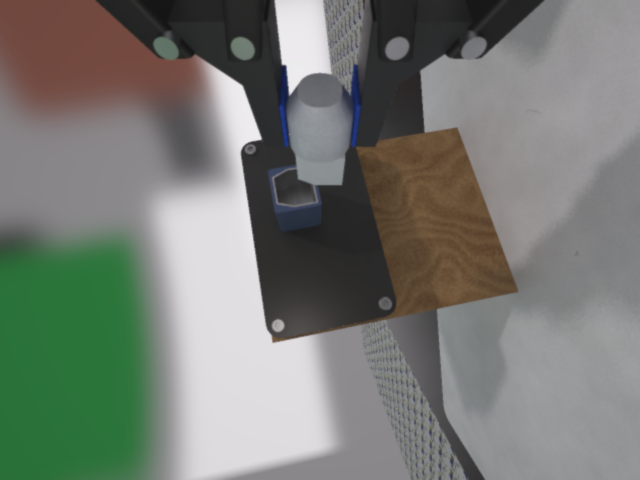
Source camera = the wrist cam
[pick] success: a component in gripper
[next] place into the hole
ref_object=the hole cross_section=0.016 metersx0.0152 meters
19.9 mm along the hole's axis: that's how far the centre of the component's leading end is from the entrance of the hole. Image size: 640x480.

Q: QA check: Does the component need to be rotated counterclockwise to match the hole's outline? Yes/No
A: Yes
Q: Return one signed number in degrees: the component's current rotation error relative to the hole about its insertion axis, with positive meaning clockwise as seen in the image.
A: 11
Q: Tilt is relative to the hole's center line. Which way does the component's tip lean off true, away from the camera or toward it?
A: Toward
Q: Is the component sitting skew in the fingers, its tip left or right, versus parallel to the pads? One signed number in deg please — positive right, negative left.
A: 0
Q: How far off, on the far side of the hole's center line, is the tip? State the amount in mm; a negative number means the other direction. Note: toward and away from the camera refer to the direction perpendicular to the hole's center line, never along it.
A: -2
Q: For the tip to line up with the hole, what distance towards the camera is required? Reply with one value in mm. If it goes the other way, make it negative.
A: -2
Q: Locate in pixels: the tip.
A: (320, 166)
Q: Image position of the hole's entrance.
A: (294, 187)
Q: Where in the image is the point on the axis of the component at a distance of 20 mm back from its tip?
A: (320, 125)
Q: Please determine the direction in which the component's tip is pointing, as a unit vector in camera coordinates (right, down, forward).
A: [0.00, 0.37, 0.93]
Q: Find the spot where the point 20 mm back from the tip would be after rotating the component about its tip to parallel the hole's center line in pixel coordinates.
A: (320, 130)
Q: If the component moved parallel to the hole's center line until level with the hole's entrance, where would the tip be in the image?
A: (319, 190)
